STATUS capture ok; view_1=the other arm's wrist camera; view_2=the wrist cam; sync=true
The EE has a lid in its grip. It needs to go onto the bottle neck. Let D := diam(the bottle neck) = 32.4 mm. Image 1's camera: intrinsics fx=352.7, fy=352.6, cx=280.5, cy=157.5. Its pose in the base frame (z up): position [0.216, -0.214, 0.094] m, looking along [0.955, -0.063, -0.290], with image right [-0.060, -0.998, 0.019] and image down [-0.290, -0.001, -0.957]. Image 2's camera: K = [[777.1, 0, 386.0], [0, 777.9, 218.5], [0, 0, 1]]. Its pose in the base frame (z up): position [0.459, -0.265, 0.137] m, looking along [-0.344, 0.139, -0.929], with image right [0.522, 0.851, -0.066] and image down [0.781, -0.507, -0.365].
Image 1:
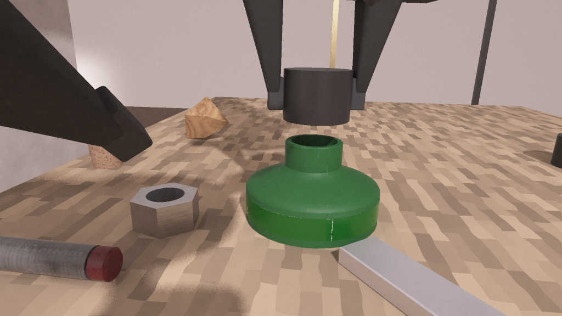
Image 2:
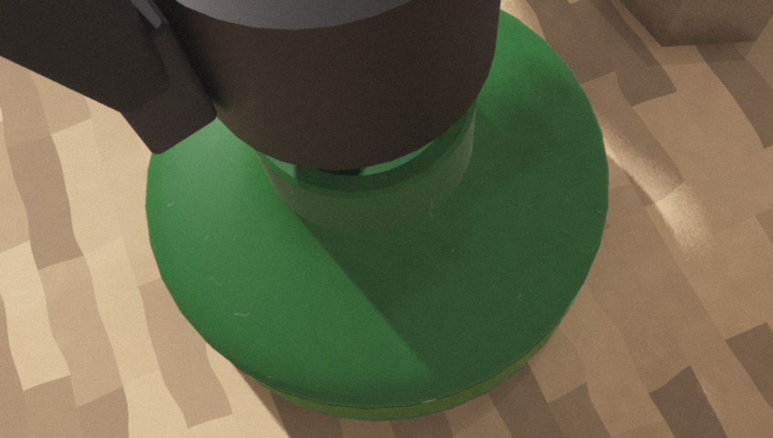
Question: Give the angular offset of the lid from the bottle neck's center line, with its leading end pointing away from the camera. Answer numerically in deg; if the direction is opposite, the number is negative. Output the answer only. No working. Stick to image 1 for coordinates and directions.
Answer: 0

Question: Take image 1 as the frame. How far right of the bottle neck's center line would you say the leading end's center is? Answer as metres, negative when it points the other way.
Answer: 0.0003
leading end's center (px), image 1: (315, 119)
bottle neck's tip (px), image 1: (314, 140)
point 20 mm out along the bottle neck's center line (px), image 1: (315, 104)
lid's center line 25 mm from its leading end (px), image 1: (318, 72)
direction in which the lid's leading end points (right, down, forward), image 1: [-0.02, 0.96, 0.29]
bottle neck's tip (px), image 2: (357, 86)
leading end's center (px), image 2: (343, 33)
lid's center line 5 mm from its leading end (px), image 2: (338, 7)
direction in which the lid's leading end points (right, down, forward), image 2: [0.07, 0.37, 0.93]
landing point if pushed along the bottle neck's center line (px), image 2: (354, 86)
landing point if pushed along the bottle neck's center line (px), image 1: (314, 140)
